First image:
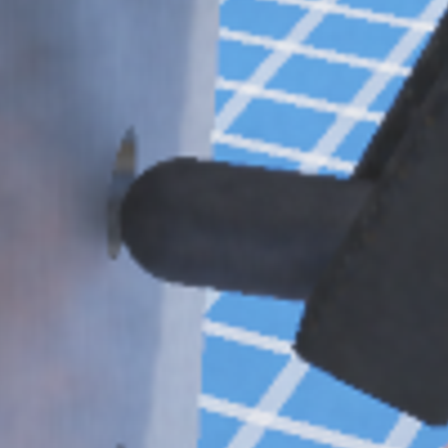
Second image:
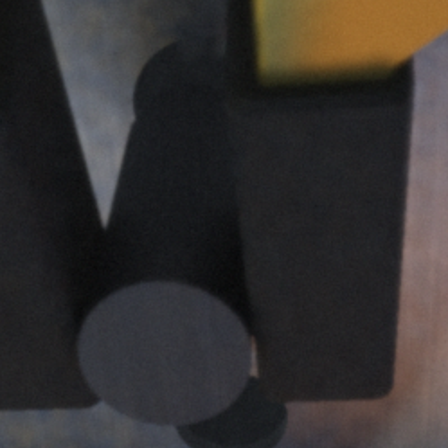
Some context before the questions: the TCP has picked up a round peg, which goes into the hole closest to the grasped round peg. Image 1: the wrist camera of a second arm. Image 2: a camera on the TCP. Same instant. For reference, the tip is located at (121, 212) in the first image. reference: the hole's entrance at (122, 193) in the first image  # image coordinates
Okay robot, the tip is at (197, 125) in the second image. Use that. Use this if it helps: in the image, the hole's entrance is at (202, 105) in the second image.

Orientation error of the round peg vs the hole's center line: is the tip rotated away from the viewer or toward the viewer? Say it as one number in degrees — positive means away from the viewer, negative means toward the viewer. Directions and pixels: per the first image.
0
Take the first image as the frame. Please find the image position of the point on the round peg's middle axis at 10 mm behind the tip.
(231, 227)
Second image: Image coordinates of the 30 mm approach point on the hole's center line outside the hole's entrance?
(174, 287)
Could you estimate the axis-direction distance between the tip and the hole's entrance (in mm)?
0 mm
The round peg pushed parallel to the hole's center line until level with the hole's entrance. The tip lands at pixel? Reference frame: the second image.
(197, 124)
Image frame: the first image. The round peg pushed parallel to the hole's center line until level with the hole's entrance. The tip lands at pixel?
(120, 212)
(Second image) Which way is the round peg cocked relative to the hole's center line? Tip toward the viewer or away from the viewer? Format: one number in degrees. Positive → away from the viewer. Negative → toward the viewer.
1
